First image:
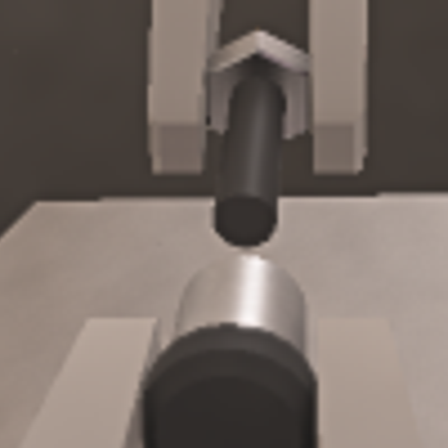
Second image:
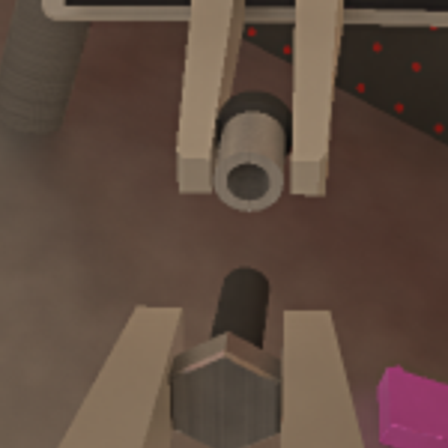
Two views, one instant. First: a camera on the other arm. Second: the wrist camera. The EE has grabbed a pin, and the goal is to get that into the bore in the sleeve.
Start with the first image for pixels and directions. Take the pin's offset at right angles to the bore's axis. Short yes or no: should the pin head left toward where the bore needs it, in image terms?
No

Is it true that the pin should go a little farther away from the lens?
No

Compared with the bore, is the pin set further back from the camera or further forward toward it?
Further back

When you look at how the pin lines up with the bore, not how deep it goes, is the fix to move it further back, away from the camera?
No

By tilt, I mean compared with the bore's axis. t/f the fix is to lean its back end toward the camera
false

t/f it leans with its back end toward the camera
true
